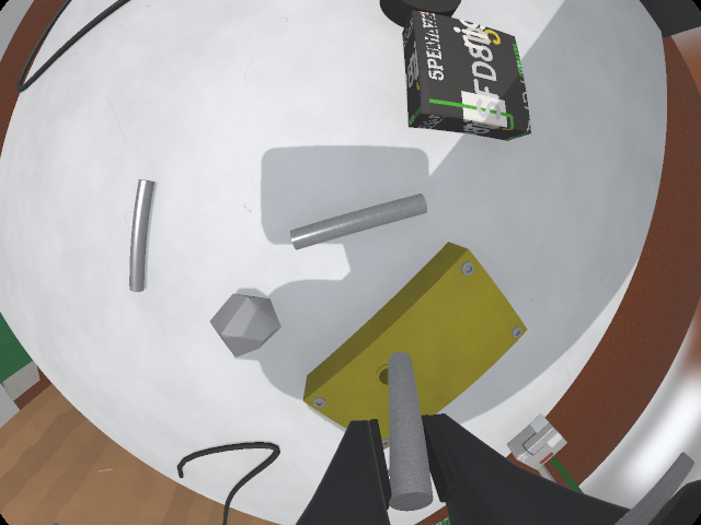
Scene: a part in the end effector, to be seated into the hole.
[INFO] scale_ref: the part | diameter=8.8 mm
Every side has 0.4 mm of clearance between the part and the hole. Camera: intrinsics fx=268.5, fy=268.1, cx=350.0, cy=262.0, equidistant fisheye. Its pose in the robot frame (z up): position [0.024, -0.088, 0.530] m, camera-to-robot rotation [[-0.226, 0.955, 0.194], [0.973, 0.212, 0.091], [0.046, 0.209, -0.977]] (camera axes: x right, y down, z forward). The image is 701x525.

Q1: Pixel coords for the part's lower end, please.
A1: [399, 361]
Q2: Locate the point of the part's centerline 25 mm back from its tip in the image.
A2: [404, 405]
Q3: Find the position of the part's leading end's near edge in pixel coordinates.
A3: [396, 351]
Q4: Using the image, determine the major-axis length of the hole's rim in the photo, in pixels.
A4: 22
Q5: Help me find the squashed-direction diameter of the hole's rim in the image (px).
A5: 17
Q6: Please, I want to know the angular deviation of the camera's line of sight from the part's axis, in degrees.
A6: 32
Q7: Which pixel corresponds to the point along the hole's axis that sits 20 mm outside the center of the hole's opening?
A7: [399, 406]
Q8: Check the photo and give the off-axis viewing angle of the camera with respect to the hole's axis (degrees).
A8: 38
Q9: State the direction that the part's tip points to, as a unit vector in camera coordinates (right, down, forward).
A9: [0.11, -0.18, 0.98]
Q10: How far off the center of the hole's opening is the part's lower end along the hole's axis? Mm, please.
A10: 11.9 mm
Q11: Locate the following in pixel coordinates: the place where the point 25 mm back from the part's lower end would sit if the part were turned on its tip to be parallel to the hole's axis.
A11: [416, 406]
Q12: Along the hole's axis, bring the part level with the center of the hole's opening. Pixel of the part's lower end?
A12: [393, 345]
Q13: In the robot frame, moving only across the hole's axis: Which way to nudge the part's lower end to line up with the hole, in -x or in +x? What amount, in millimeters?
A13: 15.2 mm +x
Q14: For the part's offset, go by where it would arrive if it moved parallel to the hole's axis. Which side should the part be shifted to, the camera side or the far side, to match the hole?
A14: The far side, 14.5 mm.
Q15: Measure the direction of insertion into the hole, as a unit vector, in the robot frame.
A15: [0.00, 0.00, -1.00]
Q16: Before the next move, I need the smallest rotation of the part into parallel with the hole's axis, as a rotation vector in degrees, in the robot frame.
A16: [-9, -1, 0]
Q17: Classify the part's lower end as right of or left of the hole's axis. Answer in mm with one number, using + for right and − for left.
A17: 5.5
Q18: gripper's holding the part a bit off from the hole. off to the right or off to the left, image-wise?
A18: to the right
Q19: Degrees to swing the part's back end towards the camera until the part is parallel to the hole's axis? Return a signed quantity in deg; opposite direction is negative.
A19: -4
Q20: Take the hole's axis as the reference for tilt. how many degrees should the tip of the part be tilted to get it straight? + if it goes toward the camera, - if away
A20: +4°
